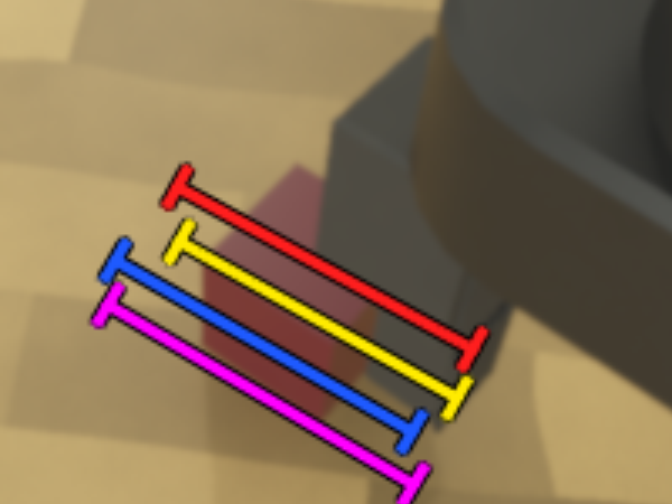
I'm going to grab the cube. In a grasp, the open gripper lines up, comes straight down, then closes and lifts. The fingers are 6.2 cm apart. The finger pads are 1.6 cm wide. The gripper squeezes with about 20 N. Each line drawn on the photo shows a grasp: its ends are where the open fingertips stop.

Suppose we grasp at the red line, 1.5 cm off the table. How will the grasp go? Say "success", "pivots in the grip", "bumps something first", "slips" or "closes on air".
success
